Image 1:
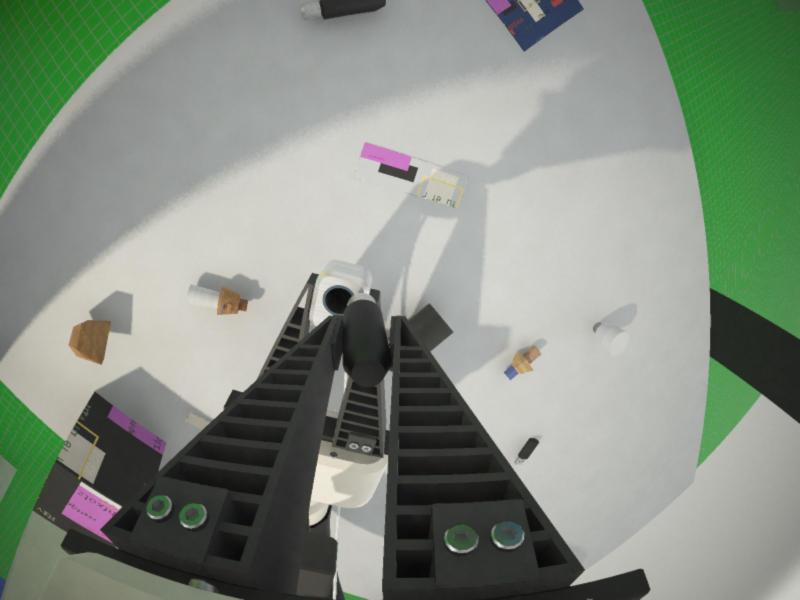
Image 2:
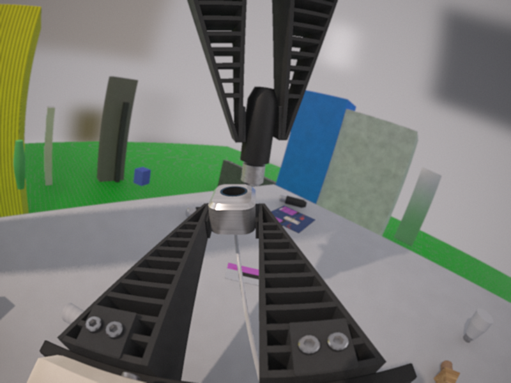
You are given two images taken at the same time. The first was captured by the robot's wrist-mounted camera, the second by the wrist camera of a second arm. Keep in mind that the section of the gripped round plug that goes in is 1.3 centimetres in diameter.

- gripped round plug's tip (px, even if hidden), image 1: [361, 304]
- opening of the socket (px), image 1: [339, 301]
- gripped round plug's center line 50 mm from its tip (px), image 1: [367, 364]
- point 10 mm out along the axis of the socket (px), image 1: [335, 310]
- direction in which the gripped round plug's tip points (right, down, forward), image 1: [-0.14, -0.41, 0.90]
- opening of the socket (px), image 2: [233, 191]
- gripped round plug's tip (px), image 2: [251, 183]
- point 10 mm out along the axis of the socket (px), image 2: [233, 174]
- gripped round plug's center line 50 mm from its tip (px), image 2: [263, 98]
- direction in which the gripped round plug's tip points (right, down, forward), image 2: [-0.13, 0.93, 0.34]
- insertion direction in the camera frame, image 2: [0.00, 0.92, 0.40]
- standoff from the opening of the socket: 3.5 mm
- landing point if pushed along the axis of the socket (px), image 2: [251, 189]
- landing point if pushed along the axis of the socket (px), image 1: [362, 301]

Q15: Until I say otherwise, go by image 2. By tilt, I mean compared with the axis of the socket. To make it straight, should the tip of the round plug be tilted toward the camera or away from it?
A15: The tip should be tilted 3° away from the camera.

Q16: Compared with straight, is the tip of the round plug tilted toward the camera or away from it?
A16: The tip is tilted 3° toward the camera.

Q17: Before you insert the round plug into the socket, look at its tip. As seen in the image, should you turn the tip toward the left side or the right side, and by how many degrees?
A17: The right side, 8 degrees

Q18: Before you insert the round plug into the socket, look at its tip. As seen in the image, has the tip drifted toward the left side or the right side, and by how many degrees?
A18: The left side, 8 degrees

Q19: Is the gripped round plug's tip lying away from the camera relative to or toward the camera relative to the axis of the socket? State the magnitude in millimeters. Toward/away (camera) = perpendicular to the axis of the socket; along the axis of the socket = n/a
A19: away, 2.3 mm

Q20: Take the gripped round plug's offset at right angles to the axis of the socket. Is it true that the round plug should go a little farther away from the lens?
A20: No
